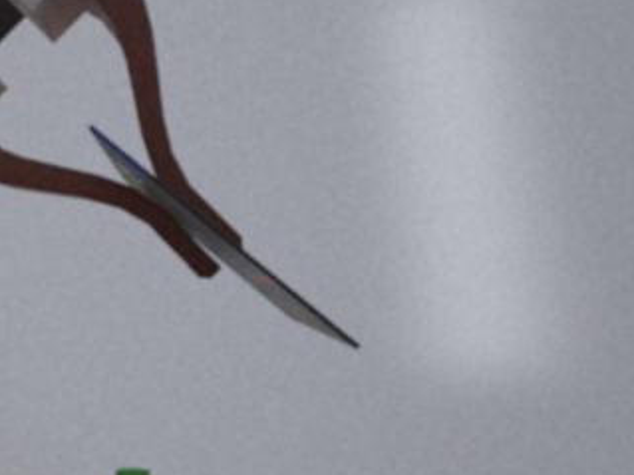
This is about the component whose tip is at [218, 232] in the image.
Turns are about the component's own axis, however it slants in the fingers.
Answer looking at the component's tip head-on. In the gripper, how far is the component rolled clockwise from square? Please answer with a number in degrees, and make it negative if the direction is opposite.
-6.0
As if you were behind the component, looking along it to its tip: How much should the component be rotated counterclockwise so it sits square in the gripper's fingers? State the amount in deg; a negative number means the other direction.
6.0
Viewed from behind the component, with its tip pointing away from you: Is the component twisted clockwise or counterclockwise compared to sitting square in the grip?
clockwise
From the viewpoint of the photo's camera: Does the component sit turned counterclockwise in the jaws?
yes
